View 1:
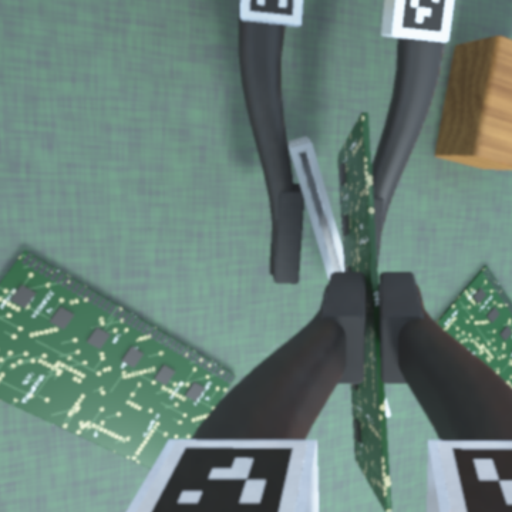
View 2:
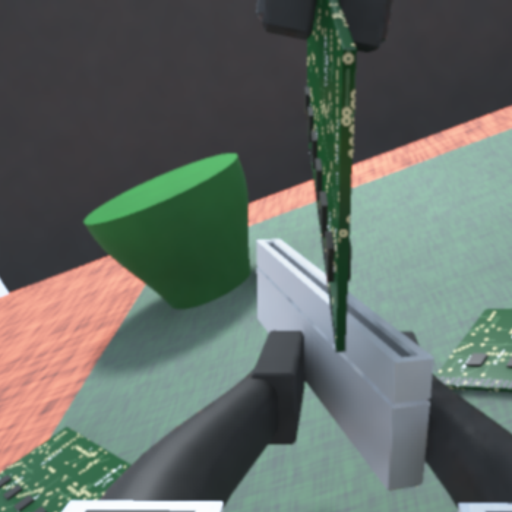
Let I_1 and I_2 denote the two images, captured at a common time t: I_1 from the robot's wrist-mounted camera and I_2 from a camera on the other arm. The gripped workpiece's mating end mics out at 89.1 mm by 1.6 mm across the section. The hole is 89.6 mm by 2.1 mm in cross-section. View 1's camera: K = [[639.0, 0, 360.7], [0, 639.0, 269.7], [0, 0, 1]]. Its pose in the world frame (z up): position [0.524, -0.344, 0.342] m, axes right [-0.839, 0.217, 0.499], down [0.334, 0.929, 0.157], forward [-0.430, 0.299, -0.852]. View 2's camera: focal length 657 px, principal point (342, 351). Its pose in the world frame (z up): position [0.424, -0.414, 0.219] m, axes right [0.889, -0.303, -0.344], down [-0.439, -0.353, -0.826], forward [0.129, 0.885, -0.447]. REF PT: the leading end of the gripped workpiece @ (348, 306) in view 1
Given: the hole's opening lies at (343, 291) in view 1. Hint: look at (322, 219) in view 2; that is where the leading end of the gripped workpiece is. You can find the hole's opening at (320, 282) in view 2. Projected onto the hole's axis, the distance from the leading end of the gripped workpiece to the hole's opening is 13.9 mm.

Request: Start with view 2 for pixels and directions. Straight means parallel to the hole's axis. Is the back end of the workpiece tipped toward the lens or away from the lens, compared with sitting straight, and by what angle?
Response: Toward the lens, 18°

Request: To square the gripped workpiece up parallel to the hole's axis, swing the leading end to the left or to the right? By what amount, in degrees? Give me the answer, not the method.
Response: Left, 1°

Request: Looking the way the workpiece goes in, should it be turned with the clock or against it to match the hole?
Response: Against it

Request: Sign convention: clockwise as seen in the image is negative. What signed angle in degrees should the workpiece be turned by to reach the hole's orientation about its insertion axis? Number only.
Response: 14
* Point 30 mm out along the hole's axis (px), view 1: (355, 326)
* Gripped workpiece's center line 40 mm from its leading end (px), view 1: (372, 309)
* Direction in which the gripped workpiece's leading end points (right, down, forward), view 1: [-0.16, 0.04, 0.99]
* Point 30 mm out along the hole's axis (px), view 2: (323, 139)
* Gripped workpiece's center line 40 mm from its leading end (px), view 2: (323, 12)
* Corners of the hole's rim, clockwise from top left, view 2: (268, 242), (275, 242), (410, 350), (398, 352)
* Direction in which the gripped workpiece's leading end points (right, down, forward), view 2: [-0.02, 0.77, 0.63]
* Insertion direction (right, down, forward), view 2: [-0.03, 0.93, 0.36]
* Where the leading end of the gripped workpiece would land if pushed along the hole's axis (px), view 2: (320, 282)
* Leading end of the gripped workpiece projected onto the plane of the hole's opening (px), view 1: (343, 291)
